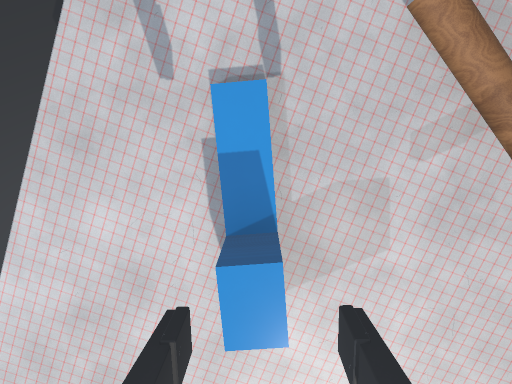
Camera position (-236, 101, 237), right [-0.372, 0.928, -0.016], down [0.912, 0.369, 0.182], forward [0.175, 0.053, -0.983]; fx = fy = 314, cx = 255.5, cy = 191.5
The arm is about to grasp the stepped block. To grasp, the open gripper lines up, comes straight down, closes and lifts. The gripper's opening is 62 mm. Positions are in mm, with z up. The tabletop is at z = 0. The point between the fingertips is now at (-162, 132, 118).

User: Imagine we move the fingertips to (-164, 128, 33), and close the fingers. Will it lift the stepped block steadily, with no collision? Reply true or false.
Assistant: true

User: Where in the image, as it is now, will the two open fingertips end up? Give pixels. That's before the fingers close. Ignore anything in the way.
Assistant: (213, 249) and (303, 248)

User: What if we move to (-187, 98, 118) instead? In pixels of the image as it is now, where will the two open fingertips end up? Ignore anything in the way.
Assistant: (132, 247) and (286, 245)

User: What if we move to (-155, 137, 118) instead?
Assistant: (197, 347) and (342, 346)

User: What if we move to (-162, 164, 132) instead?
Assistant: (261, 382) and (425, 381)

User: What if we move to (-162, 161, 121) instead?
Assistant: (253, 357) and (402, 356)
